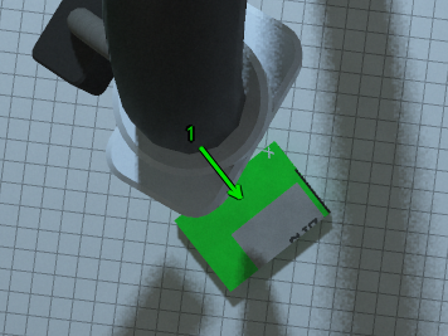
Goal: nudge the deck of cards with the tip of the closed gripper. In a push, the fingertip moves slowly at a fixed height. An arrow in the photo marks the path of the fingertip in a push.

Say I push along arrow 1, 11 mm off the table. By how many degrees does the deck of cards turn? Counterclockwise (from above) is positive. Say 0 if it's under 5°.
0
